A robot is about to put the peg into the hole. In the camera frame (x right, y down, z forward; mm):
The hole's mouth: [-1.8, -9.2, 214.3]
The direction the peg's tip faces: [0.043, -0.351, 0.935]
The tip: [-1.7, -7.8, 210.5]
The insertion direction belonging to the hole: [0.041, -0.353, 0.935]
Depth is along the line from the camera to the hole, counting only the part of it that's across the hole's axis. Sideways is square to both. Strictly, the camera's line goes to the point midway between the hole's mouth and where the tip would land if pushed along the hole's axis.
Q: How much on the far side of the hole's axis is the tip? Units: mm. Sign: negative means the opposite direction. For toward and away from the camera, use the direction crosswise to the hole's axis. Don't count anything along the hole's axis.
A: -0.1
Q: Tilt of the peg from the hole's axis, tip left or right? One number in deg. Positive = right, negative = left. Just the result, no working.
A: 0
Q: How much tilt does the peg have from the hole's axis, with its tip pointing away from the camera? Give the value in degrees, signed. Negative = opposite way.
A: 0
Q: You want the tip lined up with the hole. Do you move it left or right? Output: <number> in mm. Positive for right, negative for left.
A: -0.2
